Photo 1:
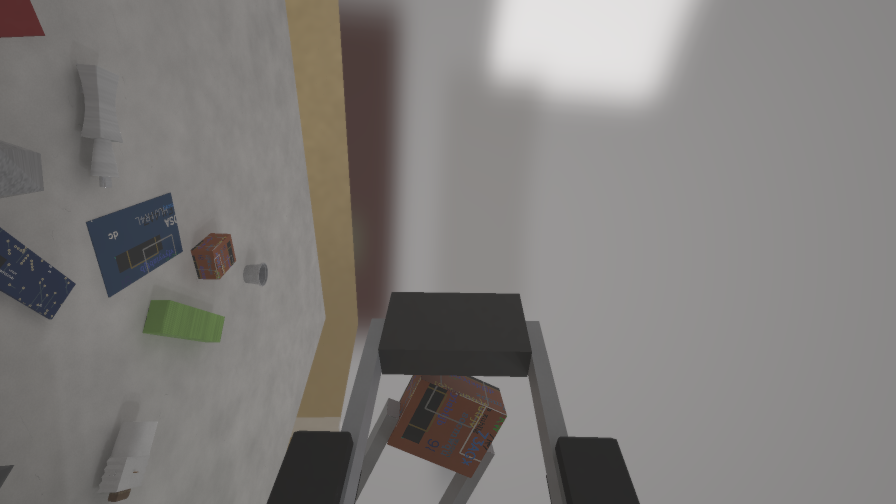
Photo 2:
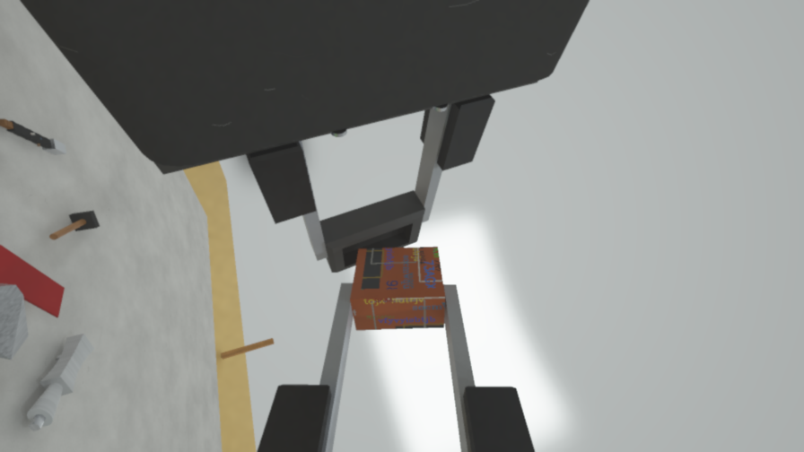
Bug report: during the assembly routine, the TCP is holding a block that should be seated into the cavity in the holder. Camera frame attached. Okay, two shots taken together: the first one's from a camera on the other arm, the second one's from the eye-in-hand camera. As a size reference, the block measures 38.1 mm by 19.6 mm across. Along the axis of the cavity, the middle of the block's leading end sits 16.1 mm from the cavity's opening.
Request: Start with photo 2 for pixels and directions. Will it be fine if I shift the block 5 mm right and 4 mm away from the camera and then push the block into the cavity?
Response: Not yet. That move goes the wrong way. Tilt the block's rear end 19 degrees right and 29 degrees away from the camera, pivoting on its leading end. Roll it 2 degrees clockwise, as seen from its rear end. Move the block 5 mm left and 4 mm away from the camera. Then slide it straight in.
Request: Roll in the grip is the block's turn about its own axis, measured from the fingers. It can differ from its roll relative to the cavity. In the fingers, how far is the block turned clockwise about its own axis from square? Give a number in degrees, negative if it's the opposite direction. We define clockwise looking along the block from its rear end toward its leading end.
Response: -3
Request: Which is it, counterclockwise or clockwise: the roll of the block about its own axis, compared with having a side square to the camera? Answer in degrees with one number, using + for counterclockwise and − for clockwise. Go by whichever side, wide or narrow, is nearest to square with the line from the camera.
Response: 3
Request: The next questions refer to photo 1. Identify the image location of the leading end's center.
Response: x=463, y=383
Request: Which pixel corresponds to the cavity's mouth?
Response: x=453, y=347
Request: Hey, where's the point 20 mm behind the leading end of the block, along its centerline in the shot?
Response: x=442, y=422
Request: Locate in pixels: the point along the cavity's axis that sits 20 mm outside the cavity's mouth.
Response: x=453, y=378
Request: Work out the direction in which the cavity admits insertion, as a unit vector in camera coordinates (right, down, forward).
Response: [0.00, -0.83, -0.56]
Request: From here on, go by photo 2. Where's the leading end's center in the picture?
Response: x=399, y=262
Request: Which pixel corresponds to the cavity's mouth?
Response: x=378, y=245
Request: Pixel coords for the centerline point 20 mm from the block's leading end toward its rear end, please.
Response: x=398, y=292
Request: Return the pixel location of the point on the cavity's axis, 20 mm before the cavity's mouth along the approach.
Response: x=394, y=277
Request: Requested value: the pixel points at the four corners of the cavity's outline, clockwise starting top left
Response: x=342, y=248, x=413, y=223, x=409, y=242, x=344, y=267
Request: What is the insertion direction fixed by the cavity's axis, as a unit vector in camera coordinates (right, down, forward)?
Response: [-0.43, -0.77, 0.47]
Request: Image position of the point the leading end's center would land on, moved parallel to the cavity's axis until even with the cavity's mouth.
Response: x=385, y=237
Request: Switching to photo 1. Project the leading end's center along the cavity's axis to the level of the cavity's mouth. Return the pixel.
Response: x=463, y=358
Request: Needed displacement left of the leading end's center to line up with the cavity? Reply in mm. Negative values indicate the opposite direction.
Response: 4
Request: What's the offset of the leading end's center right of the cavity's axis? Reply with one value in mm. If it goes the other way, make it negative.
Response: 4
